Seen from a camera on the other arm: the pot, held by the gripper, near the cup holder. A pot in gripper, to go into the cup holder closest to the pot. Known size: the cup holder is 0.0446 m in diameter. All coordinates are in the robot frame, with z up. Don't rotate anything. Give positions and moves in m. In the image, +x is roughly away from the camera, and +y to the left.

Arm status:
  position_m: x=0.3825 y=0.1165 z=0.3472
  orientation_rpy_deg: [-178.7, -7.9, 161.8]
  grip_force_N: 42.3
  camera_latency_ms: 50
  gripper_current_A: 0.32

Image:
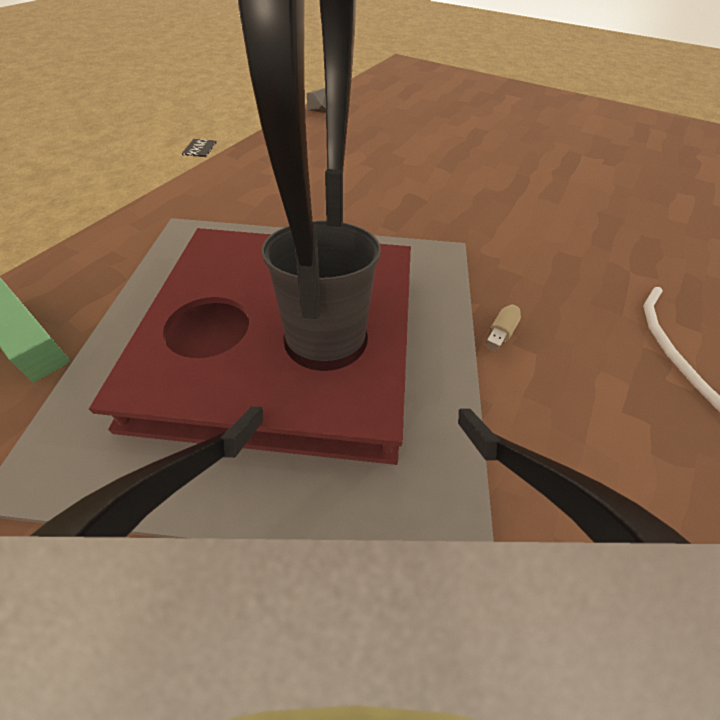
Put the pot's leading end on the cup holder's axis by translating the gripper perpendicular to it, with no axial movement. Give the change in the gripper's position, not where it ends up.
x=0.0000 y=0.0000 z=0.0000
